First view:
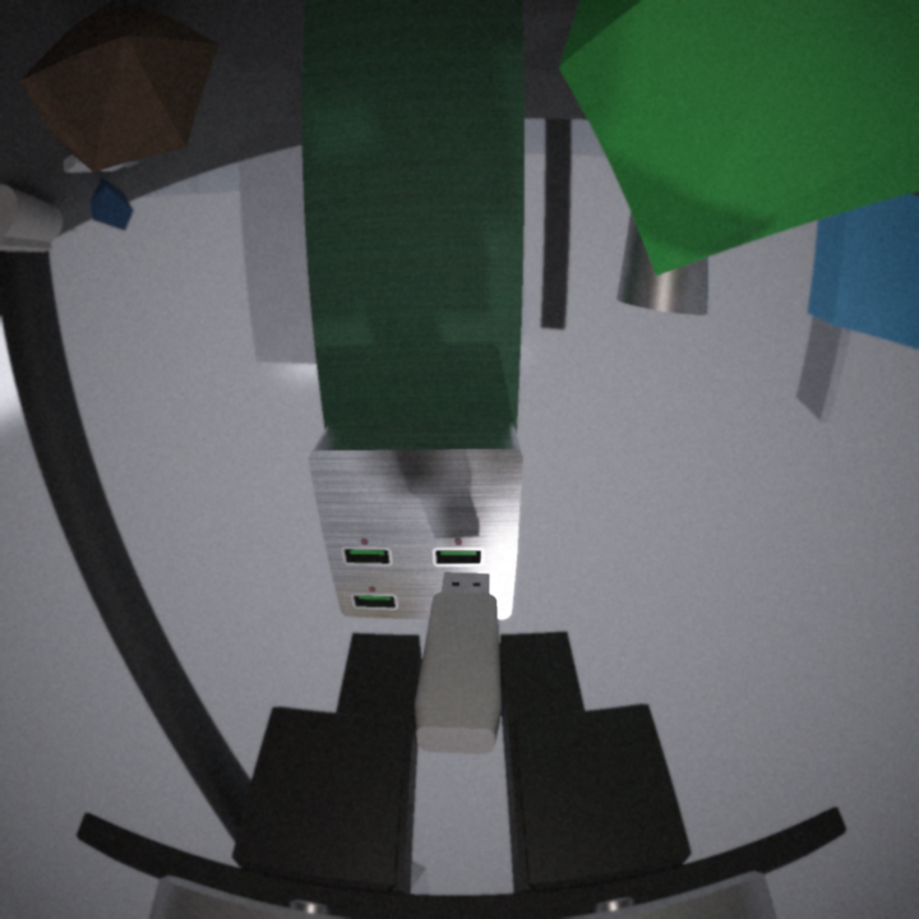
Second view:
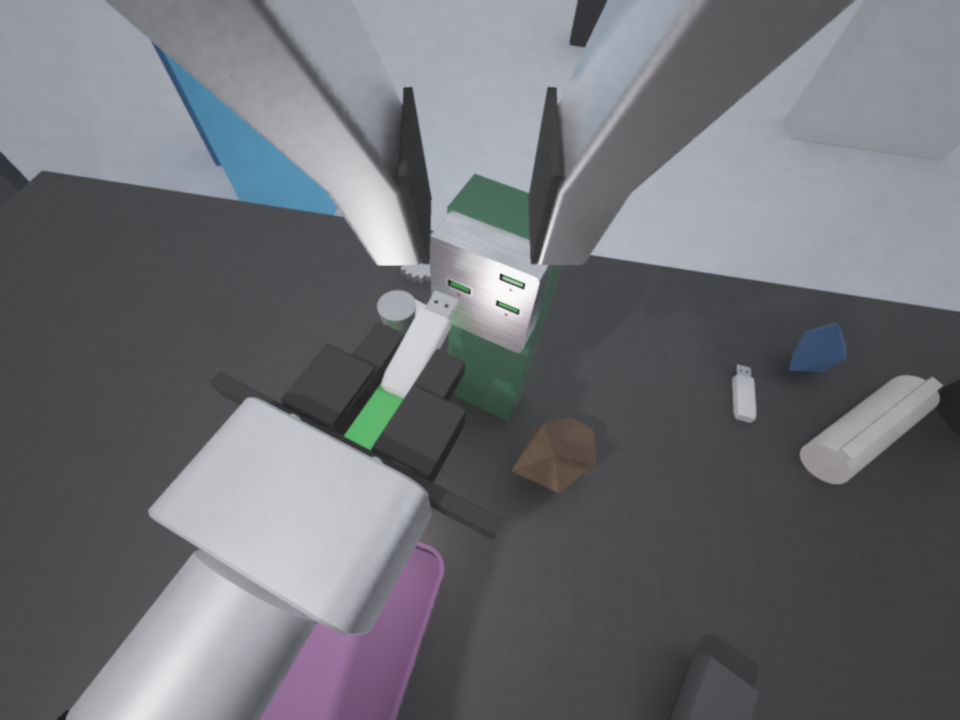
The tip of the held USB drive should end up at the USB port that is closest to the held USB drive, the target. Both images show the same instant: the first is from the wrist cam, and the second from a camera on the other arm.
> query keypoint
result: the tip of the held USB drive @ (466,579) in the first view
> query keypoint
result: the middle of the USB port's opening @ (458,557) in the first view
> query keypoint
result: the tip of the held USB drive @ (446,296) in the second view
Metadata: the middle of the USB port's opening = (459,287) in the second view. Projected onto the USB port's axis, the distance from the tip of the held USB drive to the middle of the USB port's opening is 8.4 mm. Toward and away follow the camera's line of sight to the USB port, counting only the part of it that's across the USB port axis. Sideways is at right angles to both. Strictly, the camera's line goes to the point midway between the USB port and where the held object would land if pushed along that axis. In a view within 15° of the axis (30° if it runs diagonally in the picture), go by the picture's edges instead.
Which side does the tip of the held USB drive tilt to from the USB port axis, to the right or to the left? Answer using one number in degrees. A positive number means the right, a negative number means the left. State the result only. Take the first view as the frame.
3.0
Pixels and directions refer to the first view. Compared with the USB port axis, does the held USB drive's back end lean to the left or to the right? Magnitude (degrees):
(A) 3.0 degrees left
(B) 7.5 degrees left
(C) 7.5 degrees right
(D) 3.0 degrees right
A
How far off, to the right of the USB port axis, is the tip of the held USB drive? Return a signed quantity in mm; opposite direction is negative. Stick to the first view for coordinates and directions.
2
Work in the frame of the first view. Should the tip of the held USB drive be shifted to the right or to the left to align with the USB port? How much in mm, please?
left, 2 mm
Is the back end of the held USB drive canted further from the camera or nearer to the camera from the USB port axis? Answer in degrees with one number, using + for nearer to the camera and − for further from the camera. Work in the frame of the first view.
8.7
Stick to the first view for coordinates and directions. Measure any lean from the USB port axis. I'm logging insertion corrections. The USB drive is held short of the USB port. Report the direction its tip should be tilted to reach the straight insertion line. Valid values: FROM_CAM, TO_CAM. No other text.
TO_CAM
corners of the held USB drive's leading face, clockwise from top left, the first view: (443,571), (490,572), (489,586), (444,585)
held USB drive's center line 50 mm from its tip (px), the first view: (456,733)
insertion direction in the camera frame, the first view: [-0.01, -0.47, 0.88]
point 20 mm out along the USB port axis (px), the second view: (438,316)
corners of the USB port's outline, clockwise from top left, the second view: (447,278), (471,288), (470,295), (447,285)
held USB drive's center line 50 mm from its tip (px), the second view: (397,389)
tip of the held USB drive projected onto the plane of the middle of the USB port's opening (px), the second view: (455,284)
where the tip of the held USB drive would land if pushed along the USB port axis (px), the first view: (466,558)
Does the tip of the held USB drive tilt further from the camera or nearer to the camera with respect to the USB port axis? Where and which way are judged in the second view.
nearer
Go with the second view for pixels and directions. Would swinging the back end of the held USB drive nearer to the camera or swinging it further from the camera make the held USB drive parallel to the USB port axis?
nearer
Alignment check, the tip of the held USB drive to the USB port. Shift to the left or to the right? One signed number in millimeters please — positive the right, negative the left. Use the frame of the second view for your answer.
2
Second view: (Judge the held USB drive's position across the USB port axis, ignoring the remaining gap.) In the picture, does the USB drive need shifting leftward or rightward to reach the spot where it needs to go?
It needs shifting rightward.
